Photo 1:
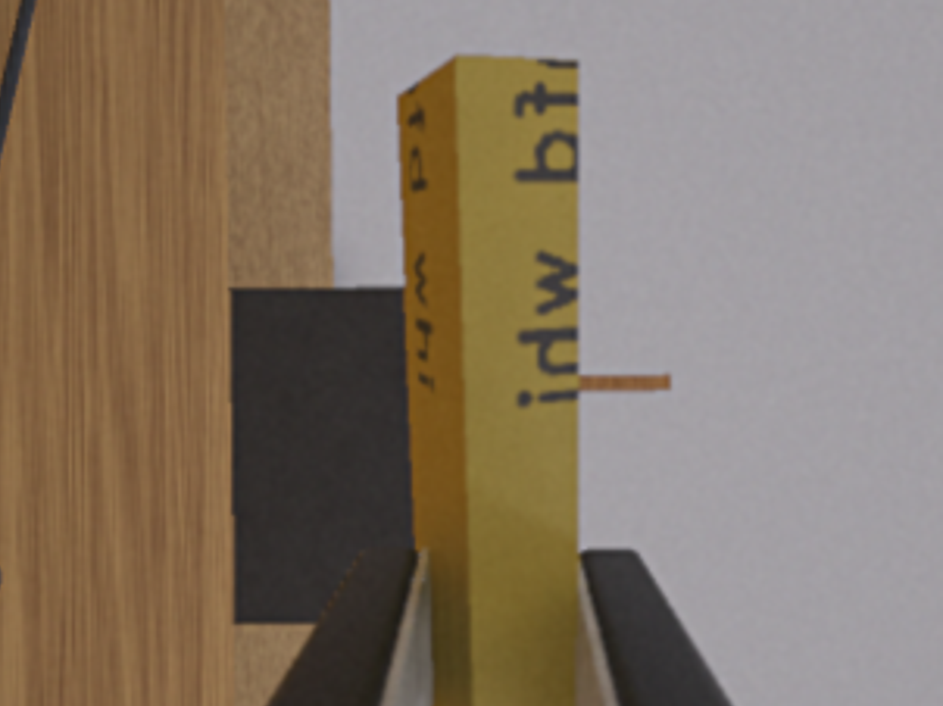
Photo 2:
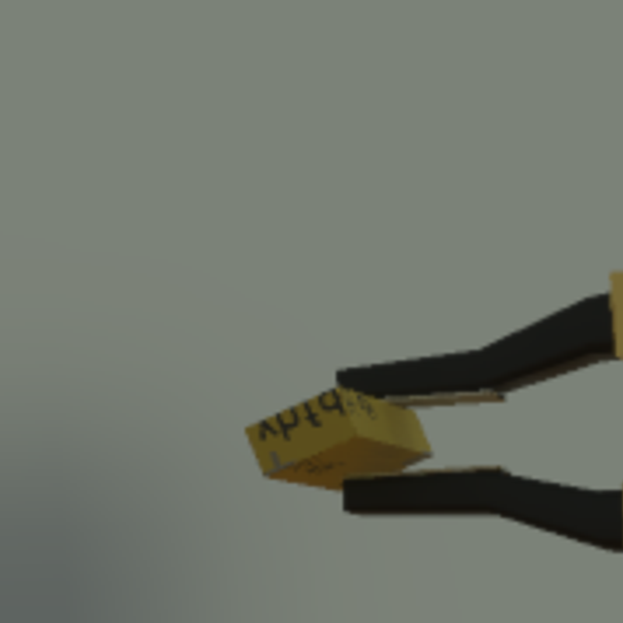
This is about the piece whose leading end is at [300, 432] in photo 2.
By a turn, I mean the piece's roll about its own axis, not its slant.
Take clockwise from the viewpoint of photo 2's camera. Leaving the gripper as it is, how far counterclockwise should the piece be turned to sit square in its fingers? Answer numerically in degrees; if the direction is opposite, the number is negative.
-19.8
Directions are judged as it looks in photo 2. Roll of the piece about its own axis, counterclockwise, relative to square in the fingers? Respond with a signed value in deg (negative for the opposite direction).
19.8
